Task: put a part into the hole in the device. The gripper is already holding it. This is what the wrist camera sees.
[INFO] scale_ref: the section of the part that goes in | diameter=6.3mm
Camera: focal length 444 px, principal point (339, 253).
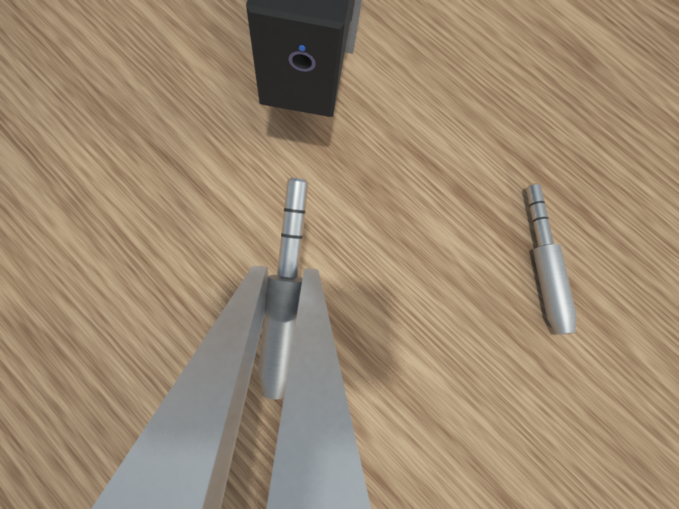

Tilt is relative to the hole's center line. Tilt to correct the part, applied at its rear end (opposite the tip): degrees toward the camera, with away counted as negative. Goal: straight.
24°
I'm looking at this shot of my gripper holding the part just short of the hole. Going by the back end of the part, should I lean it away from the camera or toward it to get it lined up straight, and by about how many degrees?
Toward the camera, 24°
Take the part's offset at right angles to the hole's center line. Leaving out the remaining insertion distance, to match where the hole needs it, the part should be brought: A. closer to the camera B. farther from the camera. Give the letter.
B
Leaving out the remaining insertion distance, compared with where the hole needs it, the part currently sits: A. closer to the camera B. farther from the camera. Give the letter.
A
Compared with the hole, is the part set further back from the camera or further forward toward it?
Further forward
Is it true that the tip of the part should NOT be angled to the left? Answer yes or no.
yes
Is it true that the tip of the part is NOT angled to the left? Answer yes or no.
no
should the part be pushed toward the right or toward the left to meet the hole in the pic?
toward the left
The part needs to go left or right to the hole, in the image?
Left
